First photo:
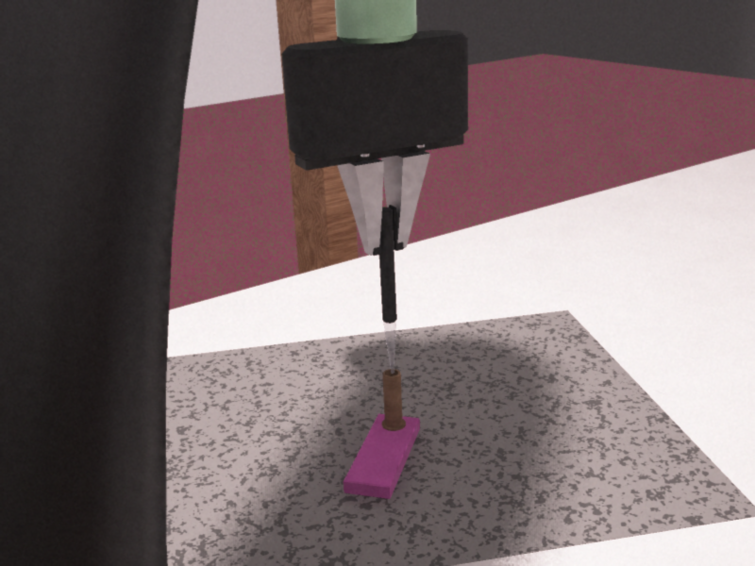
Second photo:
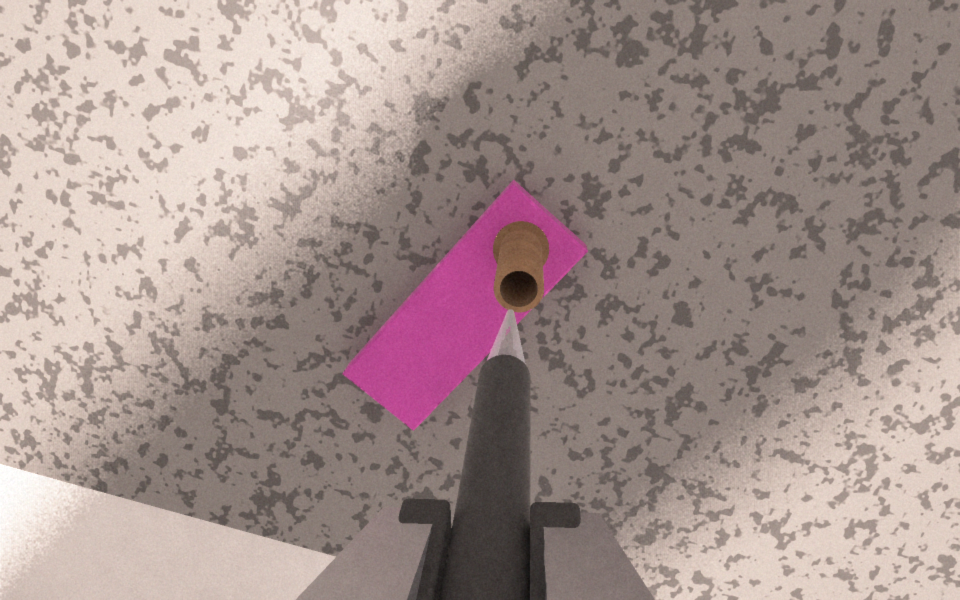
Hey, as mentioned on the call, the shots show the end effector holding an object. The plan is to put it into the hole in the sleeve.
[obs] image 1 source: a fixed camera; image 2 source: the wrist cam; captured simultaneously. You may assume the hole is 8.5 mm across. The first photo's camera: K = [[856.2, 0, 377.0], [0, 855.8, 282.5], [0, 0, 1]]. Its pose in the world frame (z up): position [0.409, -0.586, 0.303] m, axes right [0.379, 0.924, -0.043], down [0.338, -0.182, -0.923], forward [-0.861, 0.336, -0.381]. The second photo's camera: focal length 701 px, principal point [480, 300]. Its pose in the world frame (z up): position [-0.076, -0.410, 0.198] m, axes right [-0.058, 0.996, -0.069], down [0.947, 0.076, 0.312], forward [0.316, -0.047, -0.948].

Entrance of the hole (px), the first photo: [391, 372]
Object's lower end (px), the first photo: [392, 373]
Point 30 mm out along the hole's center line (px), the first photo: [389, 329]
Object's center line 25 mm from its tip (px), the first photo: [390, 336]
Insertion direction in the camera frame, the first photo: [0.04, 0.92, 0.38]
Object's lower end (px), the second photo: [510, 312]
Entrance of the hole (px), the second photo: [518, 289]
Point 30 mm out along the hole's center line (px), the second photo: [516, 337]
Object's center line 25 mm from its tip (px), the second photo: [506, 354]
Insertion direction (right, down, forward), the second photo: [0.07, -0.31, 0.95]
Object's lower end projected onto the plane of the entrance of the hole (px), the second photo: [510, 308]
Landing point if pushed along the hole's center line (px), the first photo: [392, 376]
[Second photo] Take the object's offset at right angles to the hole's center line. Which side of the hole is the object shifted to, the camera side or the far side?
The far side, 5 mm.
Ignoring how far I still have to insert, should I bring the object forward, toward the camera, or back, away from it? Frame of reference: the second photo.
I should bring it forward.
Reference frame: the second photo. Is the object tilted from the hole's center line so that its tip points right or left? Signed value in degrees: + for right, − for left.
0
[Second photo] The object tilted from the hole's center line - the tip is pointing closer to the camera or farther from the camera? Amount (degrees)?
1° farther
